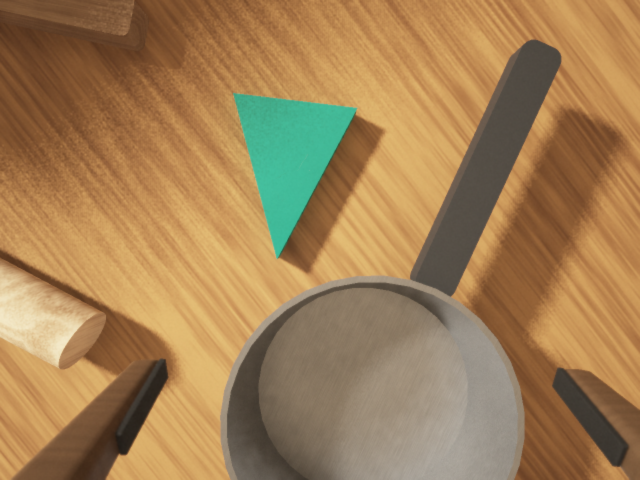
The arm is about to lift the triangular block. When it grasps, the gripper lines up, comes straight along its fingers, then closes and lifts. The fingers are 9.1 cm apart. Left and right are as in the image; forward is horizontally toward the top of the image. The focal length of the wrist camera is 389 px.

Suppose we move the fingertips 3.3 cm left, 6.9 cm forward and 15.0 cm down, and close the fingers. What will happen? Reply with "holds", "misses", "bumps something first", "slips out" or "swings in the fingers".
holds

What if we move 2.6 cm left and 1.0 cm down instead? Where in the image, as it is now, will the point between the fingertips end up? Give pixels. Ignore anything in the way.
(255, 358)

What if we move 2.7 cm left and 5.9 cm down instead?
(276, 315)
